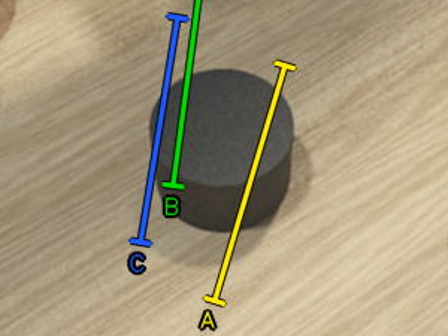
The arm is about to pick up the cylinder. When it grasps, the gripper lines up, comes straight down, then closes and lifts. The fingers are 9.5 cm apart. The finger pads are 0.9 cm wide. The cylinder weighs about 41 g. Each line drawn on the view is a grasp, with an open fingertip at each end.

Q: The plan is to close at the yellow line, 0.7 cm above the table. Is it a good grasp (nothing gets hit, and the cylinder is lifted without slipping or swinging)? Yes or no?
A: Yes
